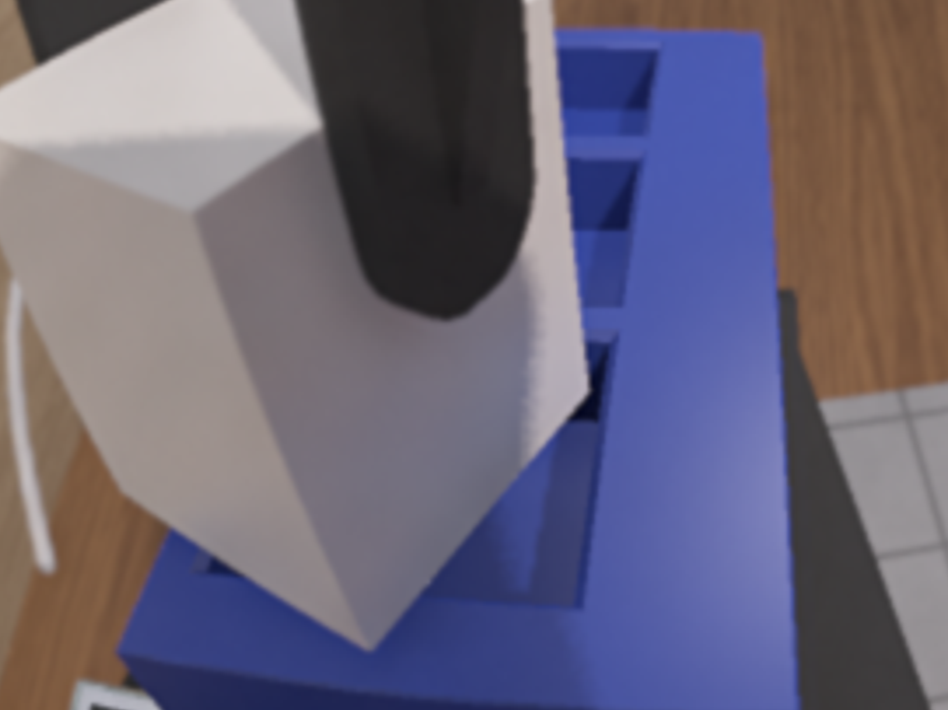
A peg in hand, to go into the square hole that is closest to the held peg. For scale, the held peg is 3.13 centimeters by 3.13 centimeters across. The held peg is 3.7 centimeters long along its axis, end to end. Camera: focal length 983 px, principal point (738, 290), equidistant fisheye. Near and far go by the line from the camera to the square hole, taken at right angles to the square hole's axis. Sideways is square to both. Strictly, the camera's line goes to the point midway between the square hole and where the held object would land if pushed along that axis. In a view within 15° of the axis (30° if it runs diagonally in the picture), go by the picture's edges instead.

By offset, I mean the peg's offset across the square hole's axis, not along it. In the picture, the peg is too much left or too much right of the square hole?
Too much left
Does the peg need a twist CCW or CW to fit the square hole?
It needs a 24.9° twist CCW.
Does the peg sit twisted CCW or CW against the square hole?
It sits twisted 24.9° CW.
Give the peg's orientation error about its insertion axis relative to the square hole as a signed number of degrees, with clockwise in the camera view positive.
24.9°
